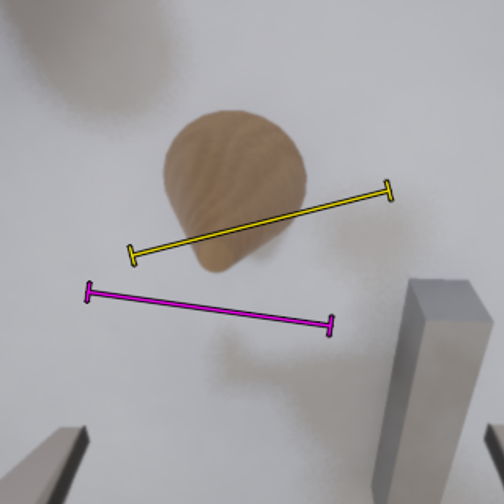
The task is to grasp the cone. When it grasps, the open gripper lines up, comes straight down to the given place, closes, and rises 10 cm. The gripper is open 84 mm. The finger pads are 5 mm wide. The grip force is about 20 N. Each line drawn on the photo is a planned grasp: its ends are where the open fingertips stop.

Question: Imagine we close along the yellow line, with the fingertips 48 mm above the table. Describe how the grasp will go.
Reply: It's held firmly, and lifts cleanly.
